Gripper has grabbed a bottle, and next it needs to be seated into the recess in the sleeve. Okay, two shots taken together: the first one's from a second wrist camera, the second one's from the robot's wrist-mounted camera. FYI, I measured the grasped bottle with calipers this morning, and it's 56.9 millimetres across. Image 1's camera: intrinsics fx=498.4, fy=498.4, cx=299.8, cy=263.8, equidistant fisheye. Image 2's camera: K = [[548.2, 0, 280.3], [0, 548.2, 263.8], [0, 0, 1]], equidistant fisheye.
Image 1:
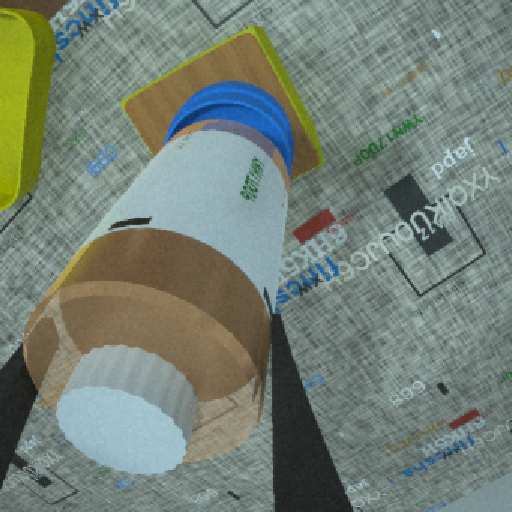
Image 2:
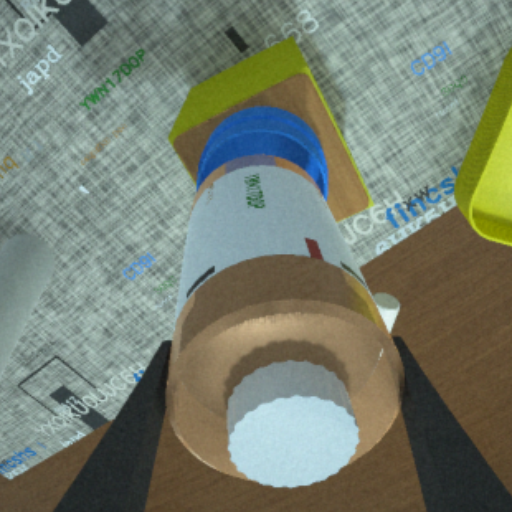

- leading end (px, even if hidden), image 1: (221, 183)
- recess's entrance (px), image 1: (225, 163)
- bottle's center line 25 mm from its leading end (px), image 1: (210, 209)
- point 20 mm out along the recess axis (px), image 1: (221, 178)
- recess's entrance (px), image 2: (261, 193)
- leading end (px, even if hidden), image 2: (258, 218)
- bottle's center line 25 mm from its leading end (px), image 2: (262, 243)
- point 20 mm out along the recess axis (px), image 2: (260, 209)
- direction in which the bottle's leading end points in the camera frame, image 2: [-0.09, -0.44, 0.89]
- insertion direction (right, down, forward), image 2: [-0.01, -0.47, 0.88]
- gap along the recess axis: 28.5 mm
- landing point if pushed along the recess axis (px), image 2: (260, 194)
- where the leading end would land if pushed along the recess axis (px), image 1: (227, 162)
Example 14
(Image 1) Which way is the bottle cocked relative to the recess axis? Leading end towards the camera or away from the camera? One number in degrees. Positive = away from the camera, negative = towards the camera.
-3
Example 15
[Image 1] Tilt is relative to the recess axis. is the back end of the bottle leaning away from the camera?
yes
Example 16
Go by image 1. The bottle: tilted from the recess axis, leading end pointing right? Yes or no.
yes
